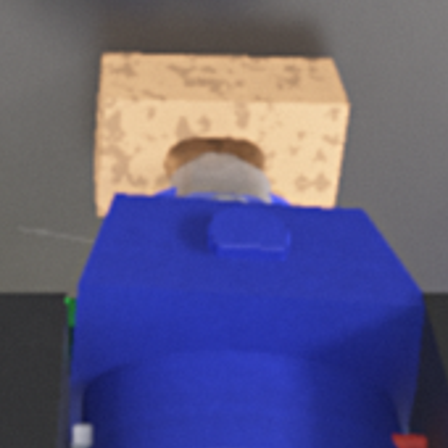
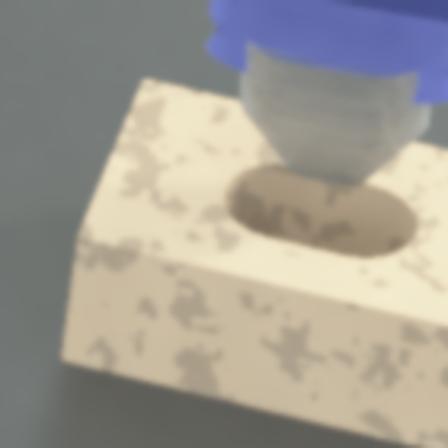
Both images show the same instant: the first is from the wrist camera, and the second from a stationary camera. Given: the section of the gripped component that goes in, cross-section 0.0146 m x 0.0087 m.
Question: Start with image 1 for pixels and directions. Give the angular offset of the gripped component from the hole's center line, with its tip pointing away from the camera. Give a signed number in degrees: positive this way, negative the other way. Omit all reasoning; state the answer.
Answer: 1
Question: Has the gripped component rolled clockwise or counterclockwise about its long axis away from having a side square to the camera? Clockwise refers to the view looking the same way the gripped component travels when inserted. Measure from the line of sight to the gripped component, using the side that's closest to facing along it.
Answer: clockwise
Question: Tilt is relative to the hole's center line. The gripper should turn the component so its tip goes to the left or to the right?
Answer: So the tip goes to the left.
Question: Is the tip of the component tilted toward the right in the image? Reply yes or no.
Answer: yes
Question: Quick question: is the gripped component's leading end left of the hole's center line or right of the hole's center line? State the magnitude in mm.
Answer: 0.4 mm right
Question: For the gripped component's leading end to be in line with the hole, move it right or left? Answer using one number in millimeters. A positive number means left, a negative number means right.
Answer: 0.4
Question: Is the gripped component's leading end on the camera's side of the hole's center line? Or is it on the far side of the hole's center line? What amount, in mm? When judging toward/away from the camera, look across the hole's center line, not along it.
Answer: 1.8 mm to the camera's side
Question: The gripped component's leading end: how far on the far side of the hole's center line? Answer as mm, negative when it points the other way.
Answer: -1.8
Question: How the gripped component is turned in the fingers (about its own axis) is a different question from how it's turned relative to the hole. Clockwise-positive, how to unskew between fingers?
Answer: -5°
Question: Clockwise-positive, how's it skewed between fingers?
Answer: +5°
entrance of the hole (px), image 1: (214, 163)
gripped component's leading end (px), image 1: (217, 165)
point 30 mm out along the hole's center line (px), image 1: (243, 307)
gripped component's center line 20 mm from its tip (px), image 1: (226, 257)
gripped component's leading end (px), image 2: (329, 166)
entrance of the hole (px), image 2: (320, 211)
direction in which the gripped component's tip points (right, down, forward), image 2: [0.01, 0.68, 0.73]
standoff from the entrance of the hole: 2.9 mm
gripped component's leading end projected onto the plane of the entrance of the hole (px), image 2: (324, 196)
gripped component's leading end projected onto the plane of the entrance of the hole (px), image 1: (214, 153)
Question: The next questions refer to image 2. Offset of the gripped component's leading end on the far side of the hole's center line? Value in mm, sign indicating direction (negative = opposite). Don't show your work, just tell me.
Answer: 1.9
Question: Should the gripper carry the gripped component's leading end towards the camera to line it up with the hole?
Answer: yes
